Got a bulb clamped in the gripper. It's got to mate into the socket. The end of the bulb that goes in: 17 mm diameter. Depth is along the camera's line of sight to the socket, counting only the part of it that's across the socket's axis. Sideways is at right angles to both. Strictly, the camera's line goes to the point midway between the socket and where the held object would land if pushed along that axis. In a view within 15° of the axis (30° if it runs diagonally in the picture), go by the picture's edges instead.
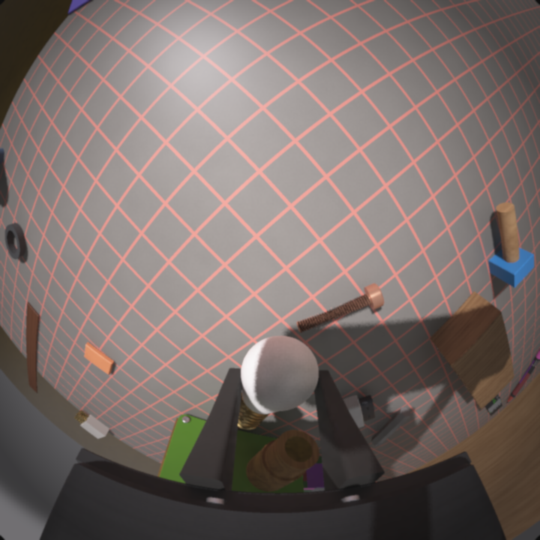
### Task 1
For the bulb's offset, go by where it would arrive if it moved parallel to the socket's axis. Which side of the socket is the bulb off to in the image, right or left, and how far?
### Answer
Left, 34 mm
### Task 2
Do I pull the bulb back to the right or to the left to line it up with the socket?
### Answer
right
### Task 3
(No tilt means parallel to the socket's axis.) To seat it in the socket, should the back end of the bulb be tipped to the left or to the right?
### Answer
left
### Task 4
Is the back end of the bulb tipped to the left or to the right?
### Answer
right
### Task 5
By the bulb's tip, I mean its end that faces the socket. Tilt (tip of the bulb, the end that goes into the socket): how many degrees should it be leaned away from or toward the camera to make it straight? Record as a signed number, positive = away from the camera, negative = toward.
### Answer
5°
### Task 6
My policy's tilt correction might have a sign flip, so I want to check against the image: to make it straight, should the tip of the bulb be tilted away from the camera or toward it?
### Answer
The tip should be tilted away from the camera.
